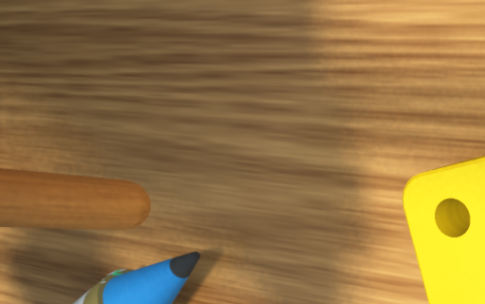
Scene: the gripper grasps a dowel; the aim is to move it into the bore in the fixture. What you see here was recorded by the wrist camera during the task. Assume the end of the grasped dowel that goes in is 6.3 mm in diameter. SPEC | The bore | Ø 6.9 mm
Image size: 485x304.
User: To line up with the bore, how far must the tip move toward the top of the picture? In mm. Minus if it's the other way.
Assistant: -15

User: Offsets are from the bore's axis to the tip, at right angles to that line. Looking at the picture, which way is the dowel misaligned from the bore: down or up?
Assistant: Up

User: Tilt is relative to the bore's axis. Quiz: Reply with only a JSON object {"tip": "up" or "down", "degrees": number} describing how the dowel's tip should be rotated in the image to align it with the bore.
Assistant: {"tip": "up", "degrees": 13.8}

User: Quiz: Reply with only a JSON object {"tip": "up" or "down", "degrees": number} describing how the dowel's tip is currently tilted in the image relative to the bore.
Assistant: {"tip": "down", "degrees": 13.8}

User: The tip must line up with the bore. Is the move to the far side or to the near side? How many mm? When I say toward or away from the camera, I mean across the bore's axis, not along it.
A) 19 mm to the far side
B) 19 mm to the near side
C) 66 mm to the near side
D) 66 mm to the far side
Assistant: B

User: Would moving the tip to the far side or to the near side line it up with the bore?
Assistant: near side

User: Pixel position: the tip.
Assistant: (145, 206)

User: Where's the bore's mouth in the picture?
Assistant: (452, 217)

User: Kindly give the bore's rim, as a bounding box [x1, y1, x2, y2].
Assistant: [434, 198, 470, 237]

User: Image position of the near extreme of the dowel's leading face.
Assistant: (152, 203)

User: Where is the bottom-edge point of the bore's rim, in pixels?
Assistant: (458, 237)

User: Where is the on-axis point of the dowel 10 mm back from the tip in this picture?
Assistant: (70, 201)

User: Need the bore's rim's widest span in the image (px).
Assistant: 40

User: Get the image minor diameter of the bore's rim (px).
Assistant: 35

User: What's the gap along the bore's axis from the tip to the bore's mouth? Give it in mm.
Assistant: 43 mm

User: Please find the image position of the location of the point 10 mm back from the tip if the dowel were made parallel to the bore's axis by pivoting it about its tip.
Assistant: (74, 221)

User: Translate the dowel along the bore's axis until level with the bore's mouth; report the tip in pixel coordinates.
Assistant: (339, 163)

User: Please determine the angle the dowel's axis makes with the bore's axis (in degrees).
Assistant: 13.8
